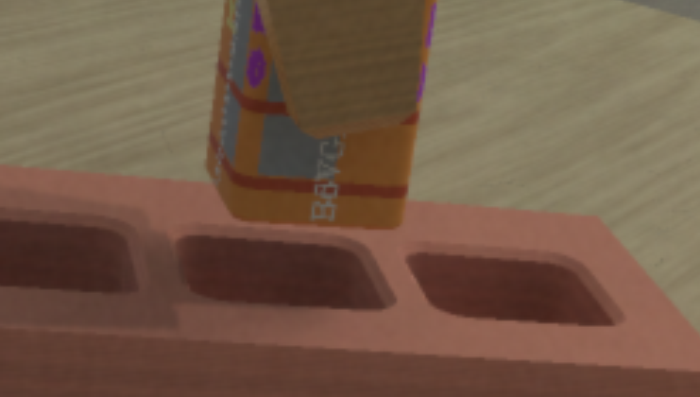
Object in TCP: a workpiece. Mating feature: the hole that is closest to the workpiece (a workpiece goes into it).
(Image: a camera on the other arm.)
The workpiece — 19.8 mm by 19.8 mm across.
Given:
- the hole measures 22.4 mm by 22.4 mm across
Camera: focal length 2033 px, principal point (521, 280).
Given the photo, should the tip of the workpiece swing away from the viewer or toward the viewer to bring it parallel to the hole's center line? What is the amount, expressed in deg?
away, 0.9°
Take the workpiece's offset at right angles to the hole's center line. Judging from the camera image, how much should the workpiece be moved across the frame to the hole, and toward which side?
1 mm toward the left
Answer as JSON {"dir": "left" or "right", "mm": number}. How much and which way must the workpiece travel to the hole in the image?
{"dir": "left", "mm": 1}
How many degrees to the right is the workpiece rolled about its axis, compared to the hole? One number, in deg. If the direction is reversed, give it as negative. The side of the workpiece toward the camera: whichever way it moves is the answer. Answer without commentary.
+1.8
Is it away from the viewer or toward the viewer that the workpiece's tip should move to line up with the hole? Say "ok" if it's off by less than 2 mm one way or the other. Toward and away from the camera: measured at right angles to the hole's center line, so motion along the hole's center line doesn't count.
away
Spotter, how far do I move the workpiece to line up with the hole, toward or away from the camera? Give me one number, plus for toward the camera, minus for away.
-4 mm
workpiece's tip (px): (301, 198)
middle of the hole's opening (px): (280, 265)
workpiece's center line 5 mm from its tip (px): (307, 156)
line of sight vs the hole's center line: 69.7°
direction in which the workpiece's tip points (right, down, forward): [-0.16, 0.93, 0.32]
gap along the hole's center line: 10 mm
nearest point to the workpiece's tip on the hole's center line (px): (291, 186)
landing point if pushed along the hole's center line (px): (289, 278)
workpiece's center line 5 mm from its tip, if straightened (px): (308, 157)
